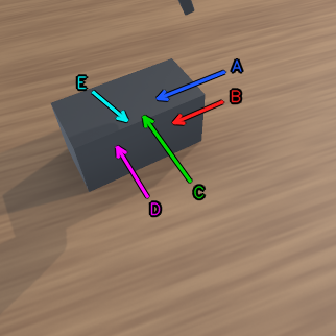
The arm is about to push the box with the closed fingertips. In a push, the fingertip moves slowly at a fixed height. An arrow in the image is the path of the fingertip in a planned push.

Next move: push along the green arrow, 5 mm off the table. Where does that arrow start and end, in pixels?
From [190, 181] to [144, 117]

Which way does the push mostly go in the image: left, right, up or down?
up

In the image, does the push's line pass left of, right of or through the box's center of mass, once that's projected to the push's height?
Right of it

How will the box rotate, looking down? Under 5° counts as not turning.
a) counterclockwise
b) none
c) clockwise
a
